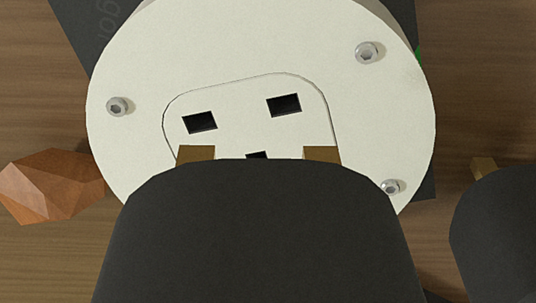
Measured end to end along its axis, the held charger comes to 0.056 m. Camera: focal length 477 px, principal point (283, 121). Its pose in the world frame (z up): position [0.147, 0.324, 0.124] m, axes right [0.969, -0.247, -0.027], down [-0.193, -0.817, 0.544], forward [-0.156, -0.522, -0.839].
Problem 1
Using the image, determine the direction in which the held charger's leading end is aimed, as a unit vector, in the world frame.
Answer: [-0.07, 0.05, -1.00]

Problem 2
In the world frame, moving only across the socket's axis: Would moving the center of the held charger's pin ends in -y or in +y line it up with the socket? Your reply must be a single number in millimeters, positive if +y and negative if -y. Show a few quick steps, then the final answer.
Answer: Move right ≈ -2.6 mm, along [0.93, -0.37, 0.00]
Move away from the camera ≈ 11.4 mm, along [-0.37, -0.93, 0.00]
y: -2.6 × -0.37 + 11.4 × -0.93 = -9.6 mm
So: -9.6

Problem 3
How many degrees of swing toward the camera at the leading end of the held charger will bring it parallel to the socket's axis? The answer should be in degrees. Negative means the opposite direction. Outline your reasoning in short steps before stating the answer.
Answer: Leading end at (258, 190)
20 mm back along its center line: (259, 277)
If it were straight, that would be at (248, 274)
The difference has a component of 1.8 px away from the camera
At about 4.16 px/mm, that's 1.8 / 4.16 = 0.4 mm
Its back end leans asin(0.4 / 20) = 1° that way, so its leading end points toward the camera
So: -1

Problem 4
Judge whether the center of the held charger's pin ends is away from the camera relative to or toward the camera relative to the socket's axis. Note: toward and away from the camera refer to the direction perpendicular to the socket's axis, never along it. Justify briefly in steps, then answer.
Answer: Leading end at (258, 190), socket at (252, 144)
Gap along the axis ≈ 30.6 mm
Pushed straight in, it lands at (266, 108)
Its miss has a component of 37.2 px toward the camera
Scale that way ≈ 3.27 px/mm
Offset = 37.2 / 3.27 = 11.4 mm
So: toward

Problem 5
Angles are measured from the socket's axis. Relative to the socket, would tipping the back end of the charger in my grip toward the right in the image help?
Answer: No

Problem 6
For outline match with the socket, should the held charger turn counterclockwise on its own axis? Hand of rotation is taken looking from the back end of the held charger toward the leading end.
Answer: yes

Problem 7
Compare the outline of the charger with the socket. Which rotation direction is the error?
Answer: Clockwise

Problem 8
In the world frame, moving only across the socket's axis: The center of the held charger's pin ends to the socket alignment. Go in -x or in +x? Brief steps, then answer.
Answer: Move right ≈ -2.6 mm, along [0.93, -0.37, 0.00]
Move away from the camera ≈ 11.4 mm, along [-0.37, -0.93, 0.00]
x: -2.6 × 0.93 + 11.4 × -0.37 = -6.6 mm
So: -x

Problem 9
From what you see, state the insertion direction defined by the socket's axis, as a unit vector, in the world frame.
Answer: [0.00, 0.00, -1.00]
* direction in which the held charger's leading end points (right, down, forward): [-0.05, -0.57, 0.82]
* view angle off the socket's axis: 36°
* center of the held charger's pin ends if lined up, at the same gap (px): (239, 230)
